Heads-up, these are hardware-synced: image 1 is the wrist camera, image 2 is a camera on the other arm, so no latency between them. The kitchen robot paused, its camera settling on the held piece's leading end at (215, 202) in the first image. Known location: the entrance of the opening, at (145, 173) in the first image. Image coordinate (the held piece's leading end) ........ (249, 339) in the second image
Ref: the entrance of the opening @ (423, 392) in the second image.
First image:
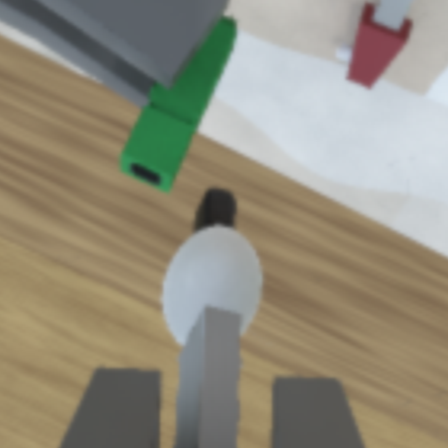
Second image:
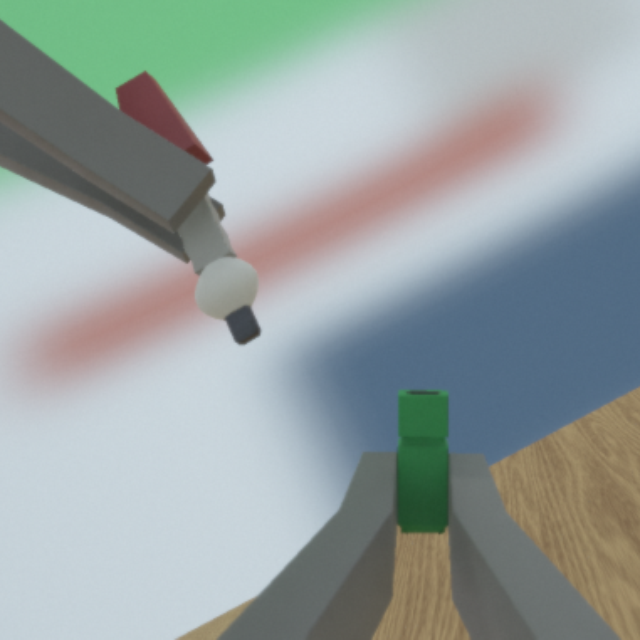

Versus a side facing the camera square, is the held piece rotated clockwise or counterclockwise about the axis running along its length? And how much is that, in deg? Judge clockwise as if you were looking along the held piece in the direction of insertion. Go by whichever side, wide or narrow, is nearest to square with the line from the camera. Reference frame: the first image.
Hard to tell from this view: probably between 41.0° clockwise and 10.0° clockwise. A closer look or another angle would help.
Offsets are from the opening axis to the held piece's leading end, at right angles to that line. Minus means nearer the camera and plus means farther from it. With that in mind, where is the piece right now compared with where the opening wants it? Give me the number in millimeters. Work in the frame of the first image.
-35.4 mm
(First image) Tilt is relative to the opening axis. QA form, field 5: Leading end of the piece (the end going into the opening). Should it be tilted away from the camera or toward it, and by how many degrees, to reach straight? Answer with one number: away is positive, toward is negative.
-30.9°
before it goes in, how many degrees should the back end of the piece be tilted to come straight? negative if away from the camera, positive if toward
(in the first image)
-30.9°
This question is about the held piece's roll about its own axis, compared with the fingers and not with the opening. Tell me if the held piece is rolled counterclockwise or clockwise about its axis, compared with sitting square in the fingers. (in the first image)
clockwise
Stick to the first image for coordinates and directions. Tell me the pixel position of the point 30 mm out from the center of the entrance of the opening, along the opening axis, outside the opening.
(44, 392)
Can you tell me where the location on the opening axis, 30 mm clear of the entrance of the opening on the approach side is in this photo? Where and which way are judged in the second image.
(423, 230)
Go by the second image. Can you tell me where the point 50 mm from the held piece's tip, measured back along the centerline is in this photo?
(163, 145)
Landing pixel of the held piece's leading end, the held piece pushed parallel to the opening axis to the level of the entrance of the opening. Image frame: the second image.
(248, 382)
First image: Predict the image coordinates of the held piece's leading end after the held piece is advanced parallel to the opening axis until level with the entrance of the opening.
(245, 134)
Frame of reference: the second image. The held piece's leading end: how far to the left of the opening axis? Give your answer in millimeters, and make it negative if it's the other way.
+33.6
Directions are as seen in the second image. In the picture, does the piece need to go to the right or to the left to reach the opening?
It needs to go to the right.
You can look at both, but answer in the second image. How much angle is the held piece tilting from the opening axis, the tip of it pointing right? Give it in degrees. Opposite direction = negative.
+26.9
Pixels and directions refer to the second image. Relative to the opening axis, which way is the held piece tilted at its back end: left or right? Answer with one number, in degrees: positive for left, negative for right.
+26.9
